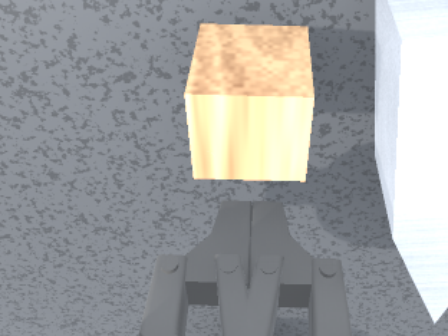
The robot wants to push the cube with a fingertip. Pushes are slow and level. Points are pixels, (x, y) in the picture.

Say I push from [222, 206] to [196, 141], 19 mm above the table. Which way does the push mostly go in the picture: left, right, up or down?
up

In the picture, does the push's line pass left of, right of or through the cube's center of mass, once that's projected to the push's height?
Left of it

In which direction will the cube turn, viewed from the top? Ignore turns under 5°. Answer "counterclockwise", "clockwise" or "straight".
clockwise
